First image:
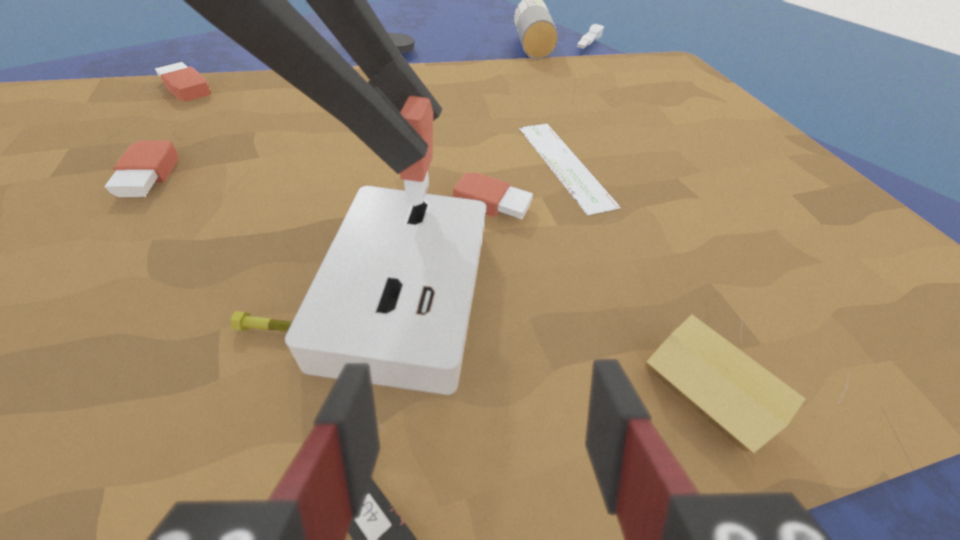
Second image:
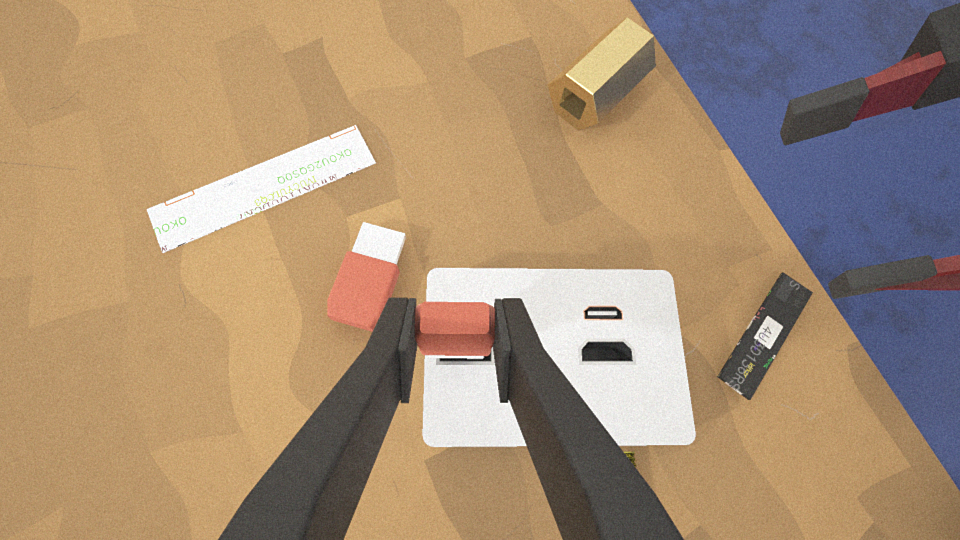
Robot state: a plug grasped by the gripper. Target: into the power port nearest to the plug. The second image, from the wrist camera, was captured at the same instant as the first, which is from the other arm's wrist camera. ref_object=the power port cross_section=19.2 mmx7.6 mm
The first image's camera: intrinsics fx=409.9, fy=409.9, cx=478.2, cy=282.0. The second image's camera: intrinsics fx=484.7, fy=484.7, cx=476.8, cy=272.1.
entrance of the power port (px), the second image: (465, 351)
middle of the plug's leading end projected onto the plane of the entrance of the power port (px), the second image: (456, 352)
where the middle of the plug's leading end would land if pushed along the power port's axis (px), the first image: (418, 207)
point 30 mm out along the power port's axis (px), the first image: (415, 160)
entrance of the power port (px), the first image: (418, 212)
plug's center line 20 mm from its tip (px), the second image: (455, 335)
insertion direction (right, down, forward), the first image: [-0.07, 0.64, 0.77]
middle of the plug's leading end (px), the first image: (418, 193)
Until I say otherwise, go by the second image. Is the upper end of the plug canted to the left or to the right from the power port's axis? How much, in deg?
1° left
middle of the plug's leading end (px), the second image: (456, 347)
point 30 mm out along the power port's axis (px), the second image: (467, 334)
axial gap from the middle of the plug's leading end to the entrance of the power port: 0.9 cm
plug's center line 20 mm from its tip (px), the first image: (416, 157)
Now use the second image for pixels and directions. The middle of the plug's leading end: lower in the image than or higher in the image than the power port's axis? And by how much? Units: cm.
0.0 cm
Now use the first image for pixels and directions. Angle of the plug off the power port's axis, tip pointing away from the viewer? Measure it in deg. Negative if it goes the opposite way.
-1
